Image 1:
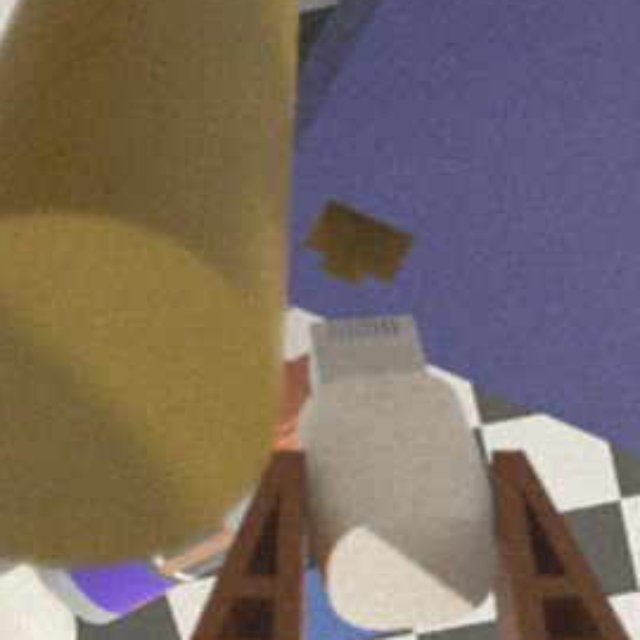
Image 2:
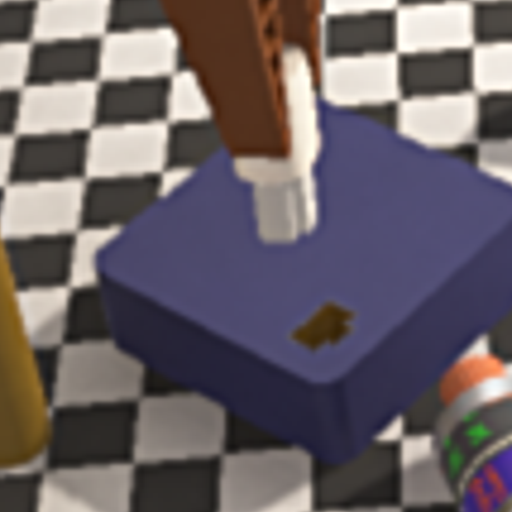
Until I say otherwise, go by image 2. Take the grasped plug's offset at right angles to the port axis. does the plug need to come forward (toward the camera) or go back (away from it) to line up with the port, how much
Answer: forward, 1 mm
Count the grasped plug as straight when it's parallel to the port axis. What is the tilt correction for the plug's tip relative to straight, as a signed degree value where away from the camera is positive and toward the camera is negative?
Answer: +6°
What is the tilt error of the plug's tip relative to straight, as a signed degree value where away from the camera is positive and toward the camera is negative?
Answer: -6°
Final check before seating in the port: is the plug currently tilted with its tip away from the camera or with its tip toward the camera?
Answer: It is tilted with its tip 6° toward the camera.
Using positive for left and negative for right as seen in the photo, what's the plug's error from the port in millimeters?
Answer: +3 mm
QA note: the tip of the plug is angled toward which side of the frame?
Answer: Left
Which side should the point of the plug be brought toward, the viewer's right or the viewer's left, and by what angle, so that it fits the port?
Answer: The viewer's right, 3°
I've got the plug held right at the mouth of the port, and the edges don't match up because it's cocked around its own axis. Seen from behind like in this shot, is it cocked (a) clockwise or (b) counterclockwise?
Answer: b
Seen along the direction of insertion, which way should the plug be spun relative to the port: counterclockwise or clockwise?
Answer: It should be spun clockwise.
